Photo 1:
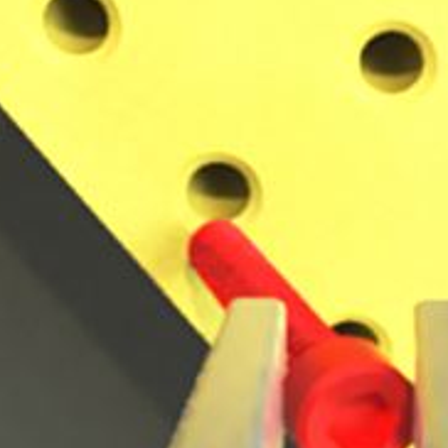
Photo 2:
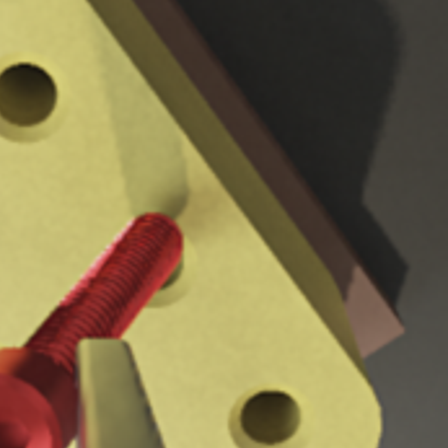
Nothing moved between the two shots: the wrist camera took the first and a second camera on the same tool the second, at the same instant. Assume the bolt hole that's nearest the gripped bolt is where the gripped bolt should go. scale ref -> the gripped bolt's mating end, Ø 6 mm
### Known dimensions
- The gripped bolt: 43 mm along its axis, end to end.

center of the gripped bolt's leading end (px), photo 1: (216, 248)
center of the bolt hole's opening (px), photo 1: (217, 196)
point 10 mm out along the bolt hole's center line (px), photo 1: (213, 229)
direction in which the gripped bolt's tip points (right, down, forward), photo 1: [-0.33, -0.31, 0.89]
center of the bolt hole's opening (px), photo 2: (152, 266)
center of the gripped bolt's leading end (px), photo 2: (155, 240)
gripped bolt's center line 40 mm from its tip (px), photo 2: (9, 419)
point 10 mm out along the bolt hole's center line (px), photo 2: (154, 303)
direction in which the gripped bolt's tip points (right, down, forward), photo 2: [0.33, -0.37, 0.87]
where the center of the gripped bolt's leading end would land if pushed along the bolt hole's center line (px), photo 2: (154, 227)
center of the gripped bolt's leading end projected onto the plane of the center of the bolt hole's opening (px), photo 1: (217, 235)
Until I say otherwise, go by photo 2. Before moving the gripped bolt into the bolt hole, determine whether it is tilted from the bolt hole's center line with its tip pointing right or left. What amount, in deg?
right, 16 deg
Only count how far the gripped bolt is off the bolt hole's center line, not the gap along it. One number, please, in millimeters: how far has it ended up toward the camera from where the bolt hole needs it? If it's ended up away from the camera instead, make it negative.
+4 mm
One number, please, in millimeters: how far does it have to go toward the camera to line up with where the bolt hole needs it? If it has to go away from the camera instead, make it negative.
-4 mm
